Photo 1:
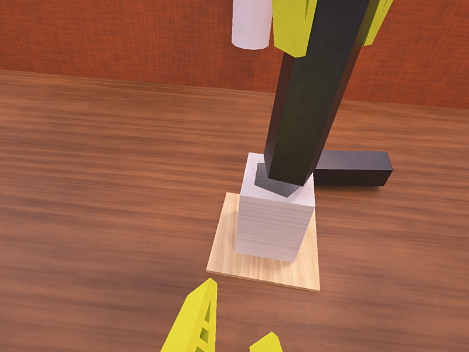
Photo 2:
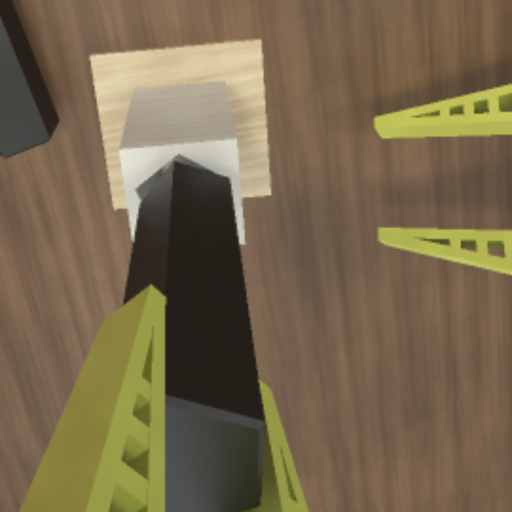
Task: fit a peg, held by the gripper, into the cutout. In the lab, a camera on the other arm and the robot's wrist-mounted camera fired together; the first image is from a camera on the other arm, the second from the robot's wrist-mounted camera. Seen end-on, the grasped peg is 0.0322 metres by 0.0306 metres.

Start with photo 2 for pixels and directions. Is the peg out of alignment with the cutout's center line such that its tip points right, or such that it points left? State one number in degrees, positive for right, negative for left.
0.5
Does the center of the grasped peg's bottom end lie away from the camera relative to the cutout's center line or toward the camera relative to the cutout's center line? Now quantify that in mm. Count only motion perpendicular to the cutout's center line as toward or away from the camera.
4.2 mm toward
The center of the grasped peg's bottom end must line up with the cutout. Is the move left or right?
Left
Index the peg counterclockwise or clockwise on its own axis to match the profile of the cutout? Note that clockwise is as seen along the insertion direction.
Clockwise
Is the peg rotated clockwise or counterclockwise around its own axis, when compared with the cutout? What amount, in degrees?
12.2° counterclockwise
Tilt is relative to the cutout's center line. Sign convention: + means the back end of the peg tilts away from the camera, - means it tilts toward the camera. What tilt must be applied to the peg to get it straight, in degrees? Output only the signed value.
+2.0
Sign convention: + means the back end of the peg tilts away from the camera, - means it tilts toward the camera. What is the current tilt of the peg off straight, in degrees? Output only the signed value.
-2.0
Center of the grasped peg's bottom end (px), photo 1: (287, 168)
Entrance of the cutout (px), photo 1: (278, 176)
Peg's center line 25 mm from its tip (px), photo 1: (297, 133)
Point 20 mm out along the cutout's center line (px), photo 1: (284, 151)
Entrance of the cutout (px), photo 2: (183, 198)
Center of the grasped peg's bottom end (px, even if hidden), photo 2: (189, 202)
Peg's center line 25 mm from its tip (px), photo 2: (189, 244)
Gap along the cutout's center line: 9.7 mm
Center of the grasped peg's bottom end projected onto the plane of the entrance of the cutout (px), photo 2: (189, 188)
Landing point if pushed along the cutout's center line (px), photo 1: (285, 180)
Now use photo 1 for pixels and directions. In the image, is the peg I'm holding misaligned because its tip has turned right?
No
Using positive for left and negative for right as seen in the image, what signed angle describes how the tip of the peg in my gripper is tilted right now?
2.0°
